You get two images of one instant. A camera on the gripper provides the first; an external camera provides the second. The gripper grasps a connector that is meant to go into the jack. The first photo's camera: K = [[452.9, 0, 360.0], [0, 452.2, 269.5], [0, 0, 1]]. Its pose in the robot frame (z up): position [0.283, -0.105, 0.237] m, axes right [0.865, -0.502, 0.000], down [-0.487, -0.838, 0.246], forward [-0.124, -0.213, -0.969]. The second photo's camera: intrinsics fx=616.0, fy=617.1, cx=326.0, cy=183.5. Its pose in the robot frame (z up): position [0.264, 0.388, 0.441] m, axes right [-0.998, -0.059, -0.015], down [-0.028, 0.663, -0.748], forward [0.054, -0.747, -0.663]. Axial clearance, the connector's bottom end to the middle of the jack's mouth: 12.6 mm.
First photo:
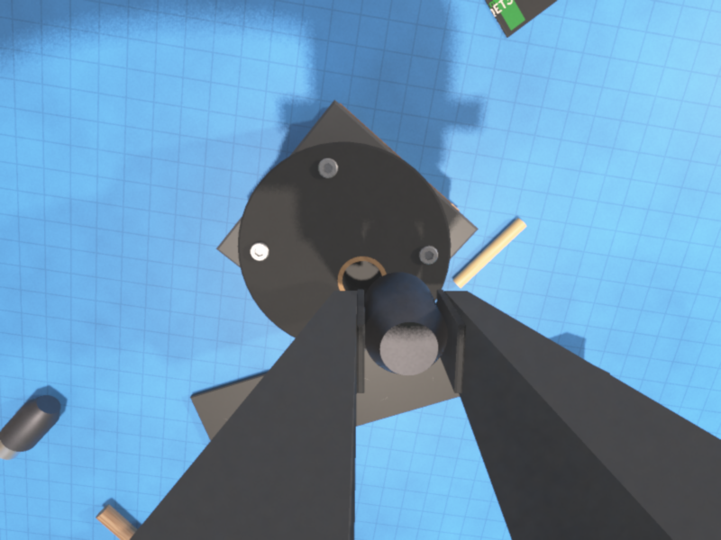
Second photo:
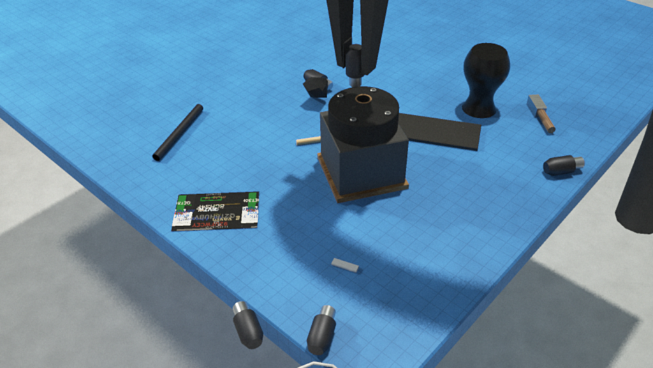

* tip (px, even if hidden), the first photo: [394, 290]
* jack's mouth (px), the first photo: [362, 280]
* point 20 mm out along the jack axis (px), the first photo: [362, 298]
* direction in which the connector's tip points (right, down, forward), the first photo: [0.00, -0.25, 0.97]
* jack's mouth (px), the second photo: [363, 98]
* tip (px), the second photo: [355, 85]
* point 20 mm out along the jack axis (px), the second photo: [363, 81]
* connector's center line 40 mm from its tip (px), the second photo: [355, 49]
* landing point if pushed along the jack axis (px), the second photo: [355, 95]
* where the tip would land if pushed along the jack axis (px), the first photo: [391, 280]
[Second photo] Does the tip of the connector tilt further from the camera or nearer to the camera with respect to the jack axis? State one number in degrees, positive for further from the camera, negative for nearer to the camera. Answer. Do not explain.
0
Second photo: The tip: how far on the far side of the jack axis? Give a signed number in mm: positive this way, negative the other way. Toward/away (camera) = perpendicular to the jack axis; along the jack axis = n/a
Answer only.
+4.9
